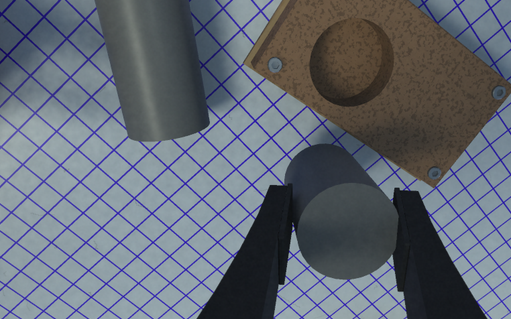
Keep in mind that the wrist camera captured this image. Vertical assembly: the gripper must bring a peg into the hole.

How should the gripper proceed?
Tilt the peg's back end 4° right and 6° down in the image, pivoting on its leading end. Move the peg 10 mm right and 45 mm up in the image. Then guide it straight in.
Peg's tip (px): (322, 181)
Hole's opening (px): (352, 63)
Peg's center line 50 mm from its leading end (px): (346, 228)
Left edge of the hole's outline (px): (309, 64)
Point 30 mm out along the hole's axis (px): (376, 78)
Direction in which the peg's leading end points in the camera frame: [-0.07, -0.31, 0.95]
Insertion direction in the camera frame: [-0.14, -0.40, 0.91]
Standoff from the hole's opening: 4 mm
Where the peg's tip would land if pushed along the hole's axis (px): (320, 178)
